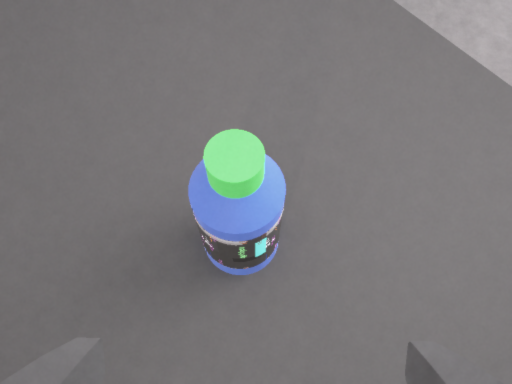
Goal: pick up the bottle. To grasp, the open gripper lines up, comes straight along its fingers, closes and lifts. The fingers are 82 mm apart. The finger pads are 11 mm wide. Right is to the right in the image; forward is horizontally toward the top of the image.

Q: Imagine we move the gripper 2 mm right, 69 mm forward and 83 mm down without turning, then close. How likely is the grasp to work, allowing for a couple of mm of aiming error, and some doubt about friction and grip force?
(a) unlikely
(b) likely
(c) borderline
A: a

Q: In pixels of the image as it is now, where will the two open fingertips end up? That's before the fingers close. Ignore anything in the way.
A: (179, 226) and (339, 228)
